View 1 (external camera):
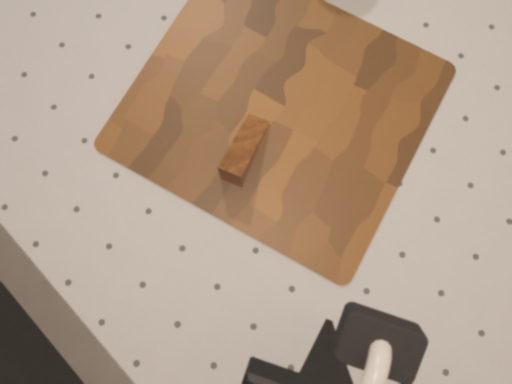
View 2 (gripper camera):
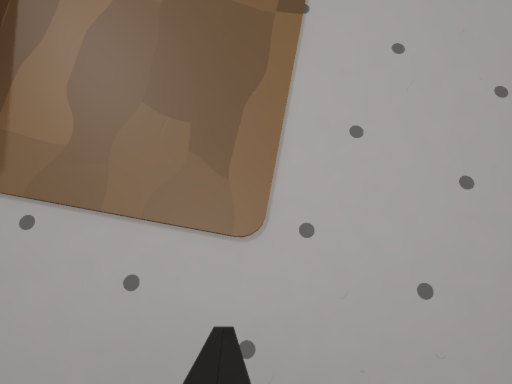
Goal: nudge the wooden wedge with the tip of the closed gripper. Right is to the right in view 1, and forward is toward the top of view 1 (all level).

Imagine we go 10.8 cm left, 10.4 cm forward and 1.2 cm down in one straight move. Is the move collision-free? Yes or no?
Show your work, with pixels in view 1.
Path of the gripper's tip: [327, 322] to [219, 219]
Height above the table: 2.2 cm to 1.0 cm
Nothing is in the way.
Answer: Yes
